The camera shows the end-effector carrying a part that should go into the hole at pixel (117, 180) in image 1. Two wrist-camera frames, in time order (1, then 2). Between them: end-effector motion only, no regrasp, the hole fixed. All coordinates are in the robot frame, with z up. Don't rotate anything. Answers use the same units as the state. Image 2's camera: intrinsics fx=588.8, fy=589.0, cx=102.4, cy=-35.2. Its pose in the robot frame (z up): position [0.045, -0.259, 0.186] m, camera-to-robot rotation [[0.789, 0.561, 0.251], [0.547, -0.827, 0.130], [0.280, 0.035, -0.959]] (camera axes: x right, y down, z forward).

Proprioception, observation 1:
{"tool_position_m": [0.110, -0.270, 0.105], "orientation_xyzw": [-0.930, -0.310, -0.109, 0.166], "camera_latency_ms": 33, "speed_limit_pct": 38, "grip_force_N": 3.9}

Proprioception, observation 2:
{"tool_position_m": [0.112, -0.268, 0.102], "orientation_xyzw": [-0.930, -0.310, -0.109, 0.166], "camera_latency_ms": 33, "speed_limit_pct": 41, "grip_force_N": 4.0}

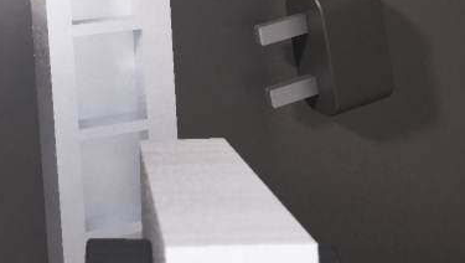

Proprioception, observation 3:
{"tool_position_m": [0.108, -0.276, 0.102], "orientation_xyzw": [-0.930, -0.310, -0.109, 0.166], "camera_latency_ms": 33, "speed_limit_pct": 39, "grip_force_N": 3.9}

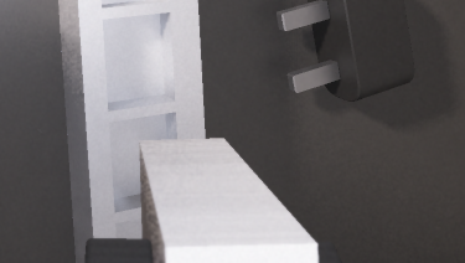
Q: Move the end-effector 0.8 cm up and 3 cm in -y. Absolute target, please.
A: [0.108, -0.306, 0.110]

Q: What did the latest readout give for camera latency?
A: 33 ms
